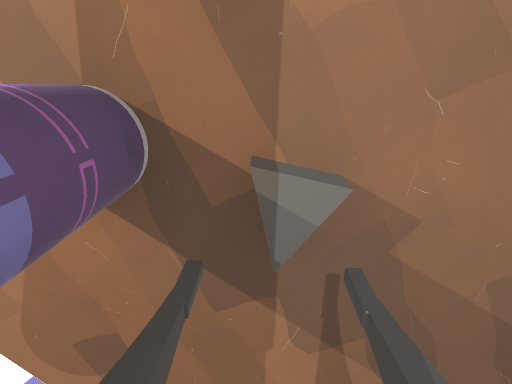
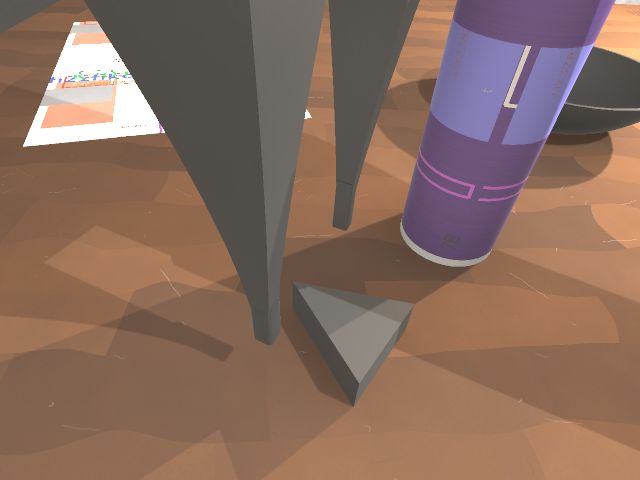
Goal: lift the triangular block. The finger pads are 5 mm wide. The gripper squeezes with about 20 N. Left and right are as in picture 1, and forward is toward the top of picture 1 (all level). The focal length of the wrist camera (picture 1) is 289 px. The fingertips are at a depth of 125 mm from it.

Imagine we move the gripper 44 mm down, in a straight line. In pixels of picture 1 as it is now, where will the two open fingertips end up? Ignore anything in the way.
(218, 222) and (324, 227)

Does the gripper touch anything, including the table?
Yes
